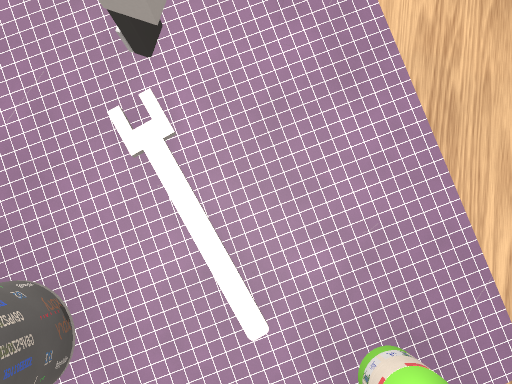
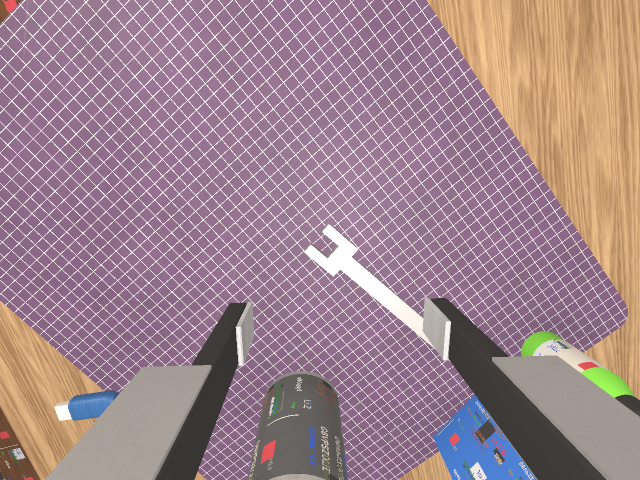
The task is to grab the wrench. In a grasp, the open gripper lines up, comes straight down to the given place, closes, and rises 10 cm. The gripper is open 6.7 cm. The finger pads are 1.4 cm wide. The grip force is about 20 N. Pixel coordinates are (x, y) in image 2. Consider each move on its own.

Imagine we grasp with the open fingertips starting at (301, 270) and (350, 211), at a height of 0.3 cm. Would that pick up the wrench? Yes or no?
Yes

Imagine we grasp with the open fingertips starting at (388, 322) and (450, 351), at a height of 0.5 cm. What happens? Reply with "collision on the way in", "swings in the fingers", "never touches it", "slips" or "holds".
collision on the way in

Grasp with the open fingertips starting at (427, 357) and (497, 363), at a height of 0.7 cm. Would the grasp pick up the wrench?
No

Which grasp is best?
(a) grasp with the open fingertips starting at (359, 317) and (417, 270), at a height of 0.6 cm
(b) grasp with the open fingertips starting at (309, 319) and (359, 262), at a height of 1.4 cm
(a)

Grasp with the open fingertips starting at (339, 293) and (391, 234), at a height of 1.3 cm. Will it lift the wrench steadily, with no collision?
No

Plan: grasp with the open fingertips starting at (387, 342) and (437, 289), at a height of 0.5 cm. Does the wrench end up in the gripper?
Yes.

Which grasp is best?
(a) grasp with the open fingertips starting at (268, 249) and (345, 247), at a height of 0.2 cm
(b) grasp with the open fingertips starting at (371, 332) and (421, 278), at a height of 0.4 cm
(b)

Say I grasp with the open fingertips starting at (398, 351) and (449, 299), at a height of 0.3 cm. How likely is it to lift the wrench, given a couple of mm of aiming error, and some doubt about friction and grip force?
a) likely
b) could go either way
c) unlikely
a
